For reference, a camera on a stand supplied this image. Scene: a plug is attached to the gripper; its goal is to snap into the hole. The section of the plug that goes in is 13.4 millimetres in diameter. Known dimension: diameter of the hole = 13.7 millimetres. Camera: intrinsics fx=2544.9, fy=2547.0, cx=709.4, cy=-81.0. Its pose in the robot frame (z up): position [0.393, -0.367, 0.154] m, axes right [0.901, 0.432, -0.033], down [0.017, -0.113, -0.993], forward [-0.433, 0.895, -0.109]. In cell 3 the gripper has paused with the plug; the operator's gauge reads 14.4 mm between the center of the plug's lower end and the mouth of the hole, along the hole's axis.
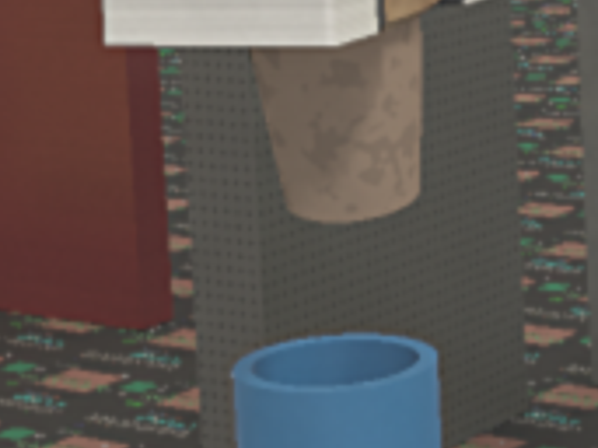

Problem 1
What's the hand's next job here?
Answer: Tilt the plug's back end 3 degrees right and 11 degrees away from the camera, pivoting on its bottom. Shift the plug 0.2 cm left and 0.2 cm away from the camera. Then slide it straight in.
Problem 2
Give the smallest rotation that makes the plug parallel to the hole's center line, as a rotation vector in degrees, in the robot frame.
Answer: [-11, -3, 0]
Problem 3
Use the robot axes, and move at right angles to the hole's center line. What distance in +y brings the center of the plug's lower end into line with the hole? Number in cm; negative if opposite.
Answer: 0.1
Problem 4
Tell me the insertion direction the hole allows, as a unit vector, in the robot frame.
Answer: [0.00, 0.00, -1.00]
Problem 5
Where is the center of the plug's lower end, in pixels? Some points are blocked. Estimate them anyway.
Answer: (353, 194)
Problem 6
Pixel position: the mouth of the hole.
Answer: (335, 362)
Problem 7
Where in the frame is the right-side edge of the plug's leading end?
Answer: (419, 186)
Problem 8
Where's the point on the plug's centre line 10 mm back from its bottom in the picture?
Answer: (340, 78)
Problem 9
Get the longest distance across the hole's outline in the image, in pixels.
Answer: 168 px
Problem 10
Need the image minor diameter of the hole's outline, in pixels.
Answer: 46 px
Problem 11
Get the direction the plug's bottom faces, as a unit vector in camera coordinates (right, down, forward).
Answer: [0.06, 0.95, 0.30]
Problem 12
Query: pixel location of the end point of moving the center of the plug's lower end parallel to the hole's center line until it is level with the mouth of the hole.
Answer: (361, 368)
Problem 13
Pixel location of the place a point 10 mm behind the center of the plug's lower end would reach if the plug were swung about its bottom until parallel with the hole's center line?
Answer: (347, 71)
